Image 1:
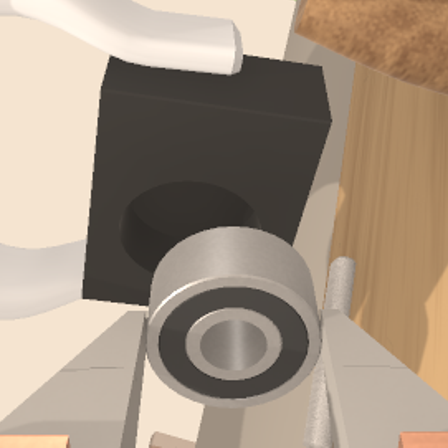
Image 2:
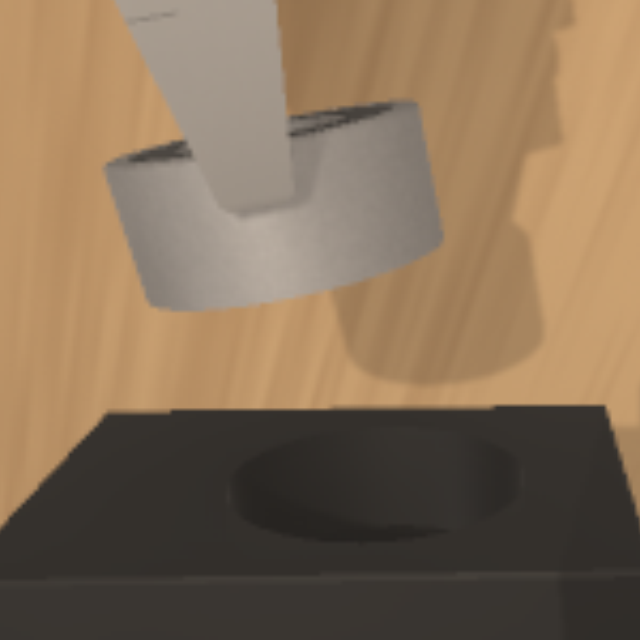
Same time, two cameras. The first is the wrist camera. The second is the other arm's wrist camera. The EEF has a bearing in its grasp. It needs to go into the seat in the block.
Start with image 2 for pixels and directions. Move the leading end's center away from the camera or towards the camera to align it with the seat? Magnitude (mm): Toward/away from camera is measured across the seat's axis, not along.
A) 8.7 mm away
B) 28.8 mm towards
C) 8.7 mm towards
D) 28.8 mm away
C
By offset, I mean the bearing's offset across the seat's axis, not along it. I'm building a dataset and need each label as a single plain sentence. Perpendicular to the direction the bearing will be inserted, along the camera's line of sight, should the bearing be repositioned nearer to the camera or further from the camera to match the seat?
It should be repositioned nearer to the camera.
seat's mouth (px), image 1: [190, 234]
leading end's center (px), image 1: [232, 292]
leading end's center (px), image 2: [297, 265]
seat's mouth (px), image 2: [377, 477]
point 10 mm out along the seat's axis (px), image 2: [370, 380]
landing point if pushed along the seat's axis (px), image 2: [316, 450]
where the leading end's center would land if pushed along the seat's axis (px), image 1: [232, 214]
